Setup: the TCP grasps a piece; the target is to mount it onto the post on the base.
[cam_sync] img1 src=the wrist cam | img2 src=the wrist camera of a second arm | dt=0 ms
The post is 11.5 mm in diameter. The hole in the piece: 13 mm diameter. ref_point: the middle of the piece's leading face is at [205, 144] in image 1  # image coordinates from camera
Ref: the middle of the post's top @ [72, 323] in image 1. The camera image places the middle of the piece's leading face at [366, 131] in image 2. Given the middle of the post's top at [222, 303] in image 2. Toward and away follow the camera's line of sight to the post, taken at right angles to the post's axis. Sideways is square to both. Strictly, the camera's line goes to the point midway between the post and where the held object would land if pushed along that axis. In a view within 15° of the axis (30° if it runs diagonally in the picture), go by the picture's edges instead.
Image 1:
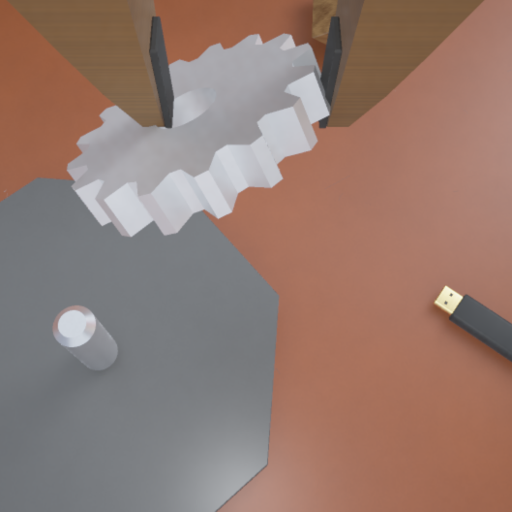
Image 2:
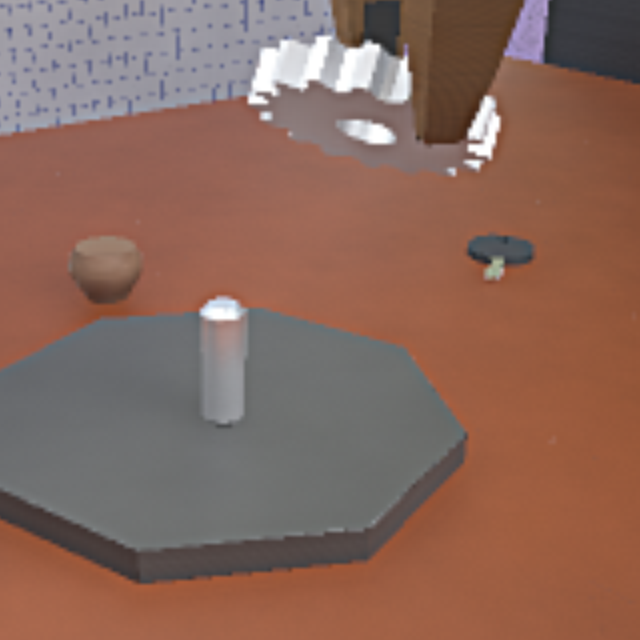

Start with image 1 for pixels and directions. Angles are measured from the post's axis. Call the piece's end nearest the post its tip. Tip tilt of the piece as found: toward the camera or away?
As found, the tip is tilted 33° toward the camera.
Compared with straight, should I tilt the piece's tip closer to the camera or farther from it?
Farther from the camera.
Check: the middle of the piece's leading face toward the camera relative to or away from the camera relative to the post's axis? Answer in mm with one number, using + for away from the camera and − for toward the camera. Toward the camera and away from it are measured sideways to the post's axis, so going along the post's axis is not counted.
2.0
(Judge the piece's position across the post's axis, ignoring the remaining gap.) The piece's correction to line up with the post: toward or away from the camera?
Toward
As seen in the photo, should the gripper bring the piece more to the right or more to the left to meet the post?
It should bring it more to the left.
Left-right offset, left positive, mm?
-43.6 mm
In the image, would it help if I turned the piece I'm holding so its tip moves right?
No
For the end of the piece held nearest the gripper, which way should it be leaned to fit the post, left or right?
right
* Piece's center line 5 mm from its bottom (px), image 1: [194, 124]
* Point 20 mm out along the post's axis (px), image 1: [49, 299]
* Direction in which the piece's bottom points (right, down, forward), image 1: [0.40, 0.69, 0.60]
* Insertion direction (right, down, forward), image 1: [0.00, 0.40, 0.92]
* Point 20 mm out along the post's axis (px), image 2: [222, 229]
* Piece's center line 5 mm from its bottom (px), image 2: [372, 108]
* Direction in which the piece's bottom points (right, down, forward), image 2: [-0.28, 0.96, -0.06]
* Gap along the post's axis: 52.5 mm
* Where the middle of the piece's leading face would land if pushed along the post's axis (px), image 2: [354, 357]
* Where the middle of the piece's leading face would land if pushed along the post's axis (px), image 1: [217, 250]
